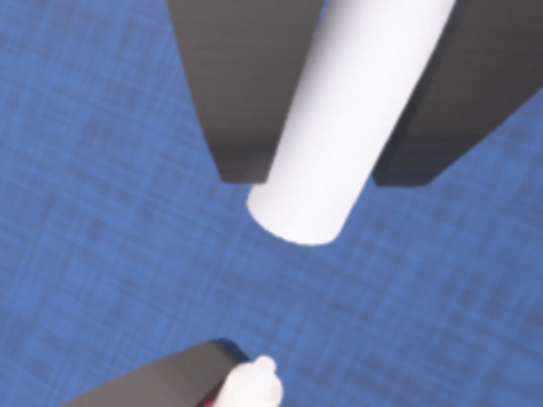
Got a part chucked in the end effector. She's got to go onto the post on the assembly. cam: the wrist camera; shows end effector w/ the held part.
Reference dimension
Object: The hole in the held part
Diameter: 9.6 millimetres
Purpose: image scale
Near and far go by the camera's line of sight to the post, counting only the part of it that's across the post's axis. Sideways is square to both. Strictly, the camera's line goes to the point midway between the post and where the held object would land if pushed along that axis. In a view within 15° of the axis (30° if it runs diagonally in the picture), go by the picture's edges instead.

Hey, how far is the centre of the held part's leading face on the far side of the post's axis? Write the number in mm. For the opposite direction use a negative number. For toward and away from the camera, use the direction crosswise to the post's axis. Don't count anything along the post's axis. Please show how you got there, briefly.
Leading end at (292, 215), post at (265, 364)
Gap along the axis ≈ 19.0 mm
Pushed straight on, it lands at (254, 306)
Its miss has a component of 48.6 px away from the camera
Scale that way ≈ 5.14 px/mm
Offset = 48.6 / 5.14 = 9.5 mm
Answer: 9.5

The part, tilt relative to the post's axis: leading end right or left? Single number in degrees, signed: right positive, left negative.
-1

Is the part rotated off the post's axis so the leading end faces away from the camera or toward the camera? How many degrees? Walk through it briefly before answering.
If it were straight, the part would be seen about 50° from end-on
It's seen about 59° from end-on
Its back end leans 59 - 50 = 9° away from the camera, so its leading end points toward the camera
Answer: toward, 9°
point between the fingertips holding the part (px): (315, 172)
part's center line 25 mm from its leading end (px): (373, 40)
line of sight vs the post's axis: 39°
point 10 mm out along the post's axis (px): (286, 320)
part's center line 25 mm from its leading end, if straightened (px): (361, 50)
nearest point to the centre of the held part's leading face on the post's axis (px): (308, 275)
